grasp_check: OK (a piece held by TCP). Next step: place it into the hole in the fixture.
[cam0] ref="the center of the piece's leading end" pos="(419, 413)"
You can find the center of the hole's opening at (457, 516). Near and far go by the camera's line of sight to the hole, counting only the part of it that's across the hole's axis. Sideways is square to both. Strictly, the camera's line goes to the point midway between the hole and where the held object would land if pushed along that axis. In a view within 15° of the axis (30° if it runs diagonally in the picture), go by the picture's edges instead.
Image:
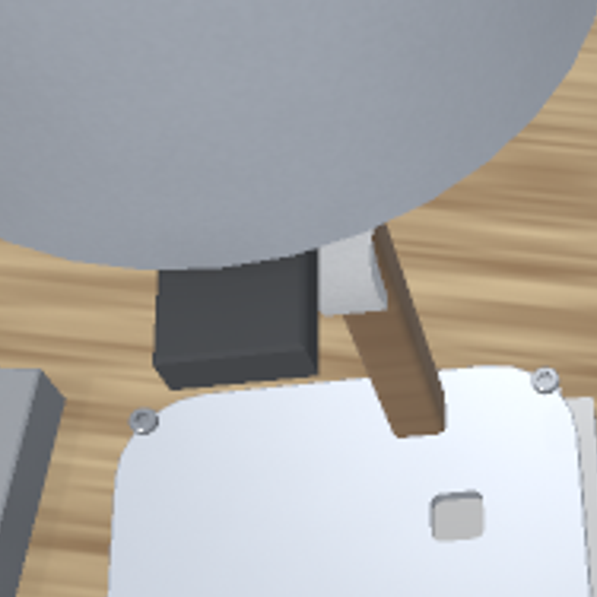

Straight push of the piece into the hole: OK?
Yes. It's lined up and straight, so push it straight in.
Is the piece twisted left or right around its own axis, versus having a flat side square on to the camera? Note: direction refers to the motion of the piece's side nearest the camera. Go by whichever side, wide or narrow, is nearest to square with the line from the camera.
Left
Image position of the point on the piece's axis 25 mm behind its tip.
(389, 335)
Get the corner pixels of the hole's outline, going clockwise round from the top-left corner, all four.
(429, 495), (482, 489), (485, 537), (431, 543)
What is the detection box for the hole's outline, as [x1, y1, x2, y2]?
[429, 489, 485, 543]
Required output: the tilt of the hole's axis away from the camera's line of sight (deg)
26°
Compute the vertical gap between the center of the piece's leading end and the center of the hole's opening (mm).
41.0 mm
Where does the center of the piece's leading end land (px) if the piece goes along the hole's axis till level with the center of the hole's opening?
(458, 514)
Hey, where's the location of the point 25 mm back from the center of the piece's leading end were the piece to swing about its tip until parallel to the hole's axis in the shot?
(389, 336)
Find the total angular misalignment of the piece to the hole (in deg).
0°
